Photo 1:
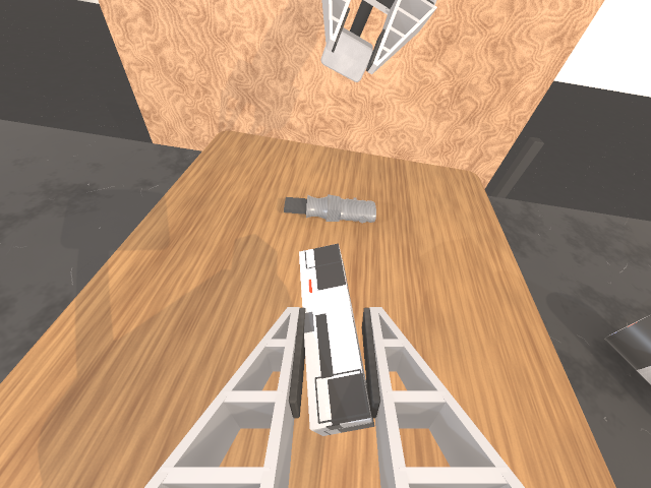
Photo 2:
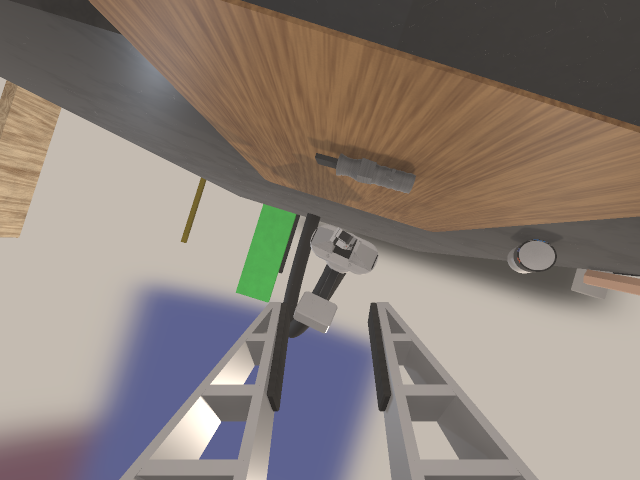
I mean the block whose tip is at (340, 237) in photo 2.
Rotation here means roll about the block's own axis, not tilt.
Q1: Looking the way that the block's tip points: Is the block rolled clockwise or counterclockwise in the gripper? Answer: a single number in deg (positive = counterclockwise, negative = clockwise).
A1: 10

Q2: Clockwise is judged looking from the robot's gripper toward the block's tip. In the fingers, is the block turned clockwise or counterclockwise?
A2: counterclockwise

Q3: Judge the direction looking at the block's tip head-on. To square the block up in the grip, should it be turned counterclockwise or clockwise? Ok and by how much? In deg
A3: 10° counterclockwise

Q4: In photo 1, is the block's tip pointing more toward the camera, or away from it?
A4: away
